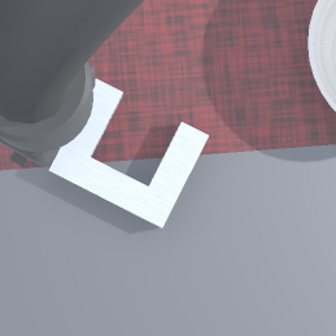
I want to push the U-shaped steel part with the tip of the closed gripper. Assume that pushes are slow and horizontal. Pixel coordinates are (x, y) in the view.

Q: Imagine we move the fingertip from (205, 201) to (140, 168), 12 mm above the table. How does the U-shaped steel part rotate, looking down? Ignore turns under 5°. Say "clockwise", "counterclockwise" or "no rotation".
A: no rotation
